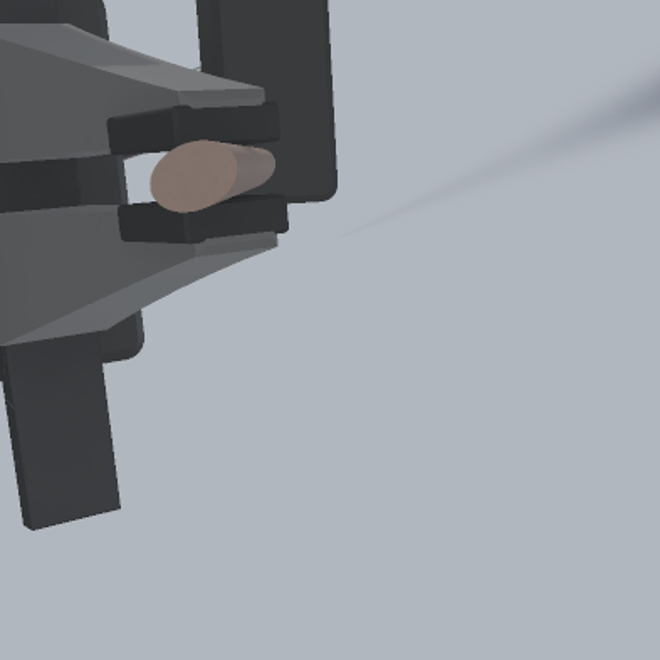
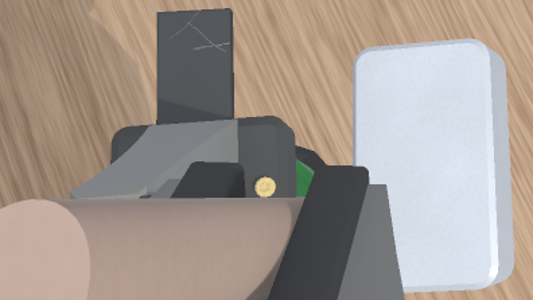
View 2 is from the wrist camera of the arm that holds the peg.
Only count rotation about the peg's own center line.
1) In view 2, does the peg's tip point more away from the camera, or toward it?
Away

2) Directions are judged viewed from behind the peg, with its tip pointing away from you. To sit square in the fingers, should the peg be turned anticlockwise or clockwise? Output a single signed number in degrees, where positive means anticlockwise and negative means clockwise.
19.7

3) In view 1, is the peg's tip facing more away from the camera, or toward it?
Toward

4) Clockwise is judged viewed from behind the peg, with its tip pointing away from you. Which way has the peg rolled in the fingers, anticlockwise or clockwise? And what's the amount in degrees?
Clockwise, 19.7°

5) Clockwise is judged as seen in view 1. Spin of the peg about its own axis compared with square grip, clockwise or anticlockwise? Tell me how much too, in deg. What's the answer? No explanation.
Anticlockwise, 19.7°
